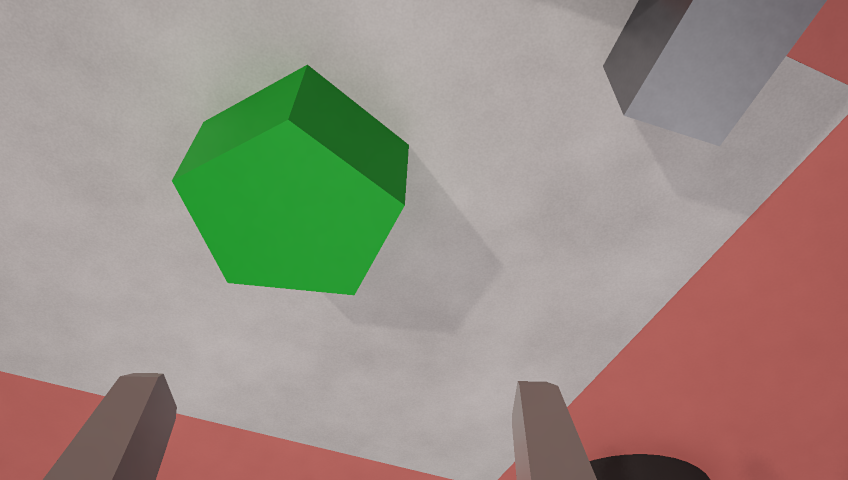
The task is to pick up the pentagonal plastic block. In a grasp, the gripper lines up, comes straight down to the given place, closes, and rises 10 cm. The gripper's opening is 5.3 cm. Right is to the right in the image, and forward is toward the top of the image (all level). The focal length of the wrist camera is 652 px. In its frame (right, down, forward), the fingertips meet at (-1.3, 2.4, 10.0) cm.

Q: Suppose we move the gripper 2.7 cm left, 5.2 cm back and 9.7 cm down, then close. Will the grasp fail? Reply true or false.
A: false

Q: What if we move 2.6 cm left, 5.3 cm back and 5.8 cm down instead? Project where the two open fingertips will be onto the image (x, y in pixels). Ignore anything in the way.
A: (191, 331) and (384, 335)

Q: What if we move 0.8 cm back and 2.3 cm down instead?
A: (219, 314) and (500, 320)

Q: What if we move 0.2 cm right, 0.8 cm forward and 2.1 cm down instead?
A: (208, 261) and (518, 267)

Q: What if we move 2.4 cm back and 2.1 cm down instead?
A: (233, 377) and (494, 383)

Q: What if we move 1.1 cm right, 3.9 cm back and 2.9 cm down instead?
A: (302, 389) and (536, 394)

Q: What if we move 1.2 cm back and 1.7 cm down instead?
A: (215, 355) and (500, 362)
